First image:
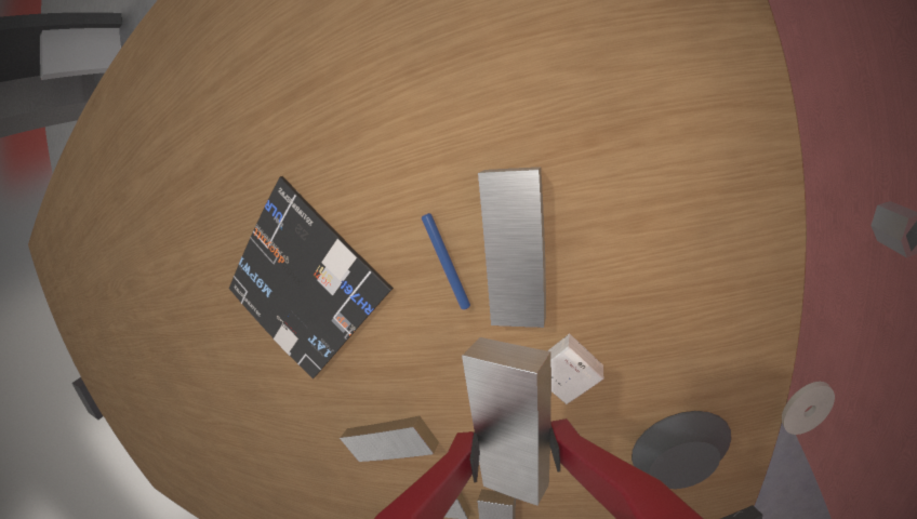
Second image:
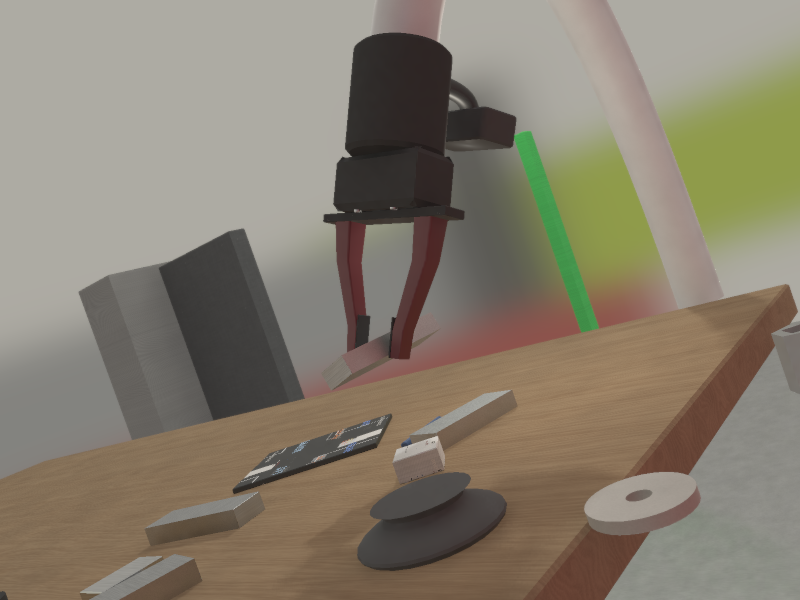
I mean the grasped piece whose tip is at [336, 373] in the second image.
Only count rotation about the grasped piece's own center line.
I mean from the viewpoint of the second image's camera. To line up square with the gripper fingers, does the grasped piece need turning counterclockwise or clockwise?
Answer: Clockwise
